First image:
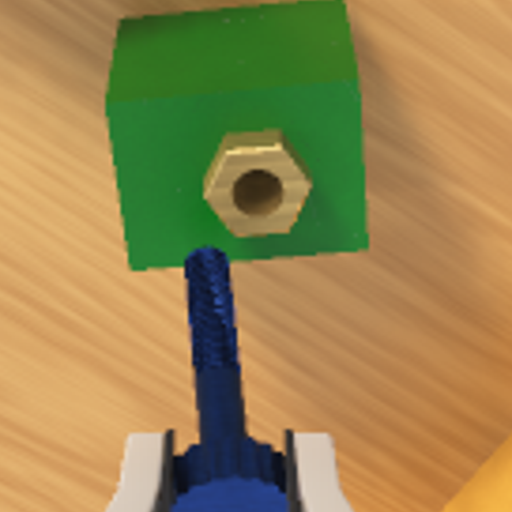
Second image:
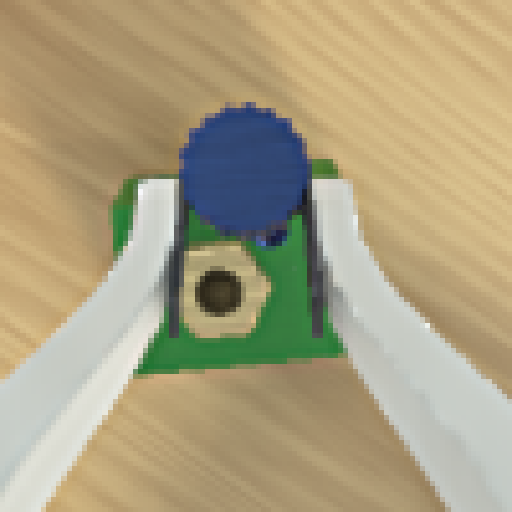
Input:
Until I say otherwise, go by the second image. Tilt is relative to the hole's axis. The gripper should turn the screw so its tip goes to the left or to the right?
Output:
So the tip goes to the left.
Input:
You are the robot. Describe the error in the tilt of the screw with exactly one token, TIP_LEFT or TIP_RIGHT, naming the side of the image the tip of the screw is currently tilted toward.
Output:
TIP_RIGHT
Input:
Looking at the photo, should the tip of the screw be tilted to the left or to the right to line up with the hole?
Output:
To the left.
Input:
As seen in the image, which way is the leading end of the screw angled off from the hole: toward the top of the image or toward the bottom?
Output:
bottom
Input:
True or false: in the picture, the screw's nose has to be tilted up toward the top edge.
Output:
True
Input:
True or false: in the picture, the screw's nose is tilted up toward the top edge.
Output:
False
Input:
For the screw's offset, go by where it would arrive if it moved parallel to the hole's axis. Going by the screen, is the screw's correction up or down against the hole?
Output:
The correction is down on the screen.
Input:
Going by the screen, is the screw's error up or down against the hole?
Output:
The error is up on the screen.
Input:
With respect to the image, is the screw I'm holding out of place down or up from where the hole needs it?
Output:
up
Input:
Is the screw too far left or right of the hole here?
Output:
right
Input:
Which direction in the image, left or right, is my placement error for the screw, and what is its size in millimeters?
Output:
Right, 6.6 mm
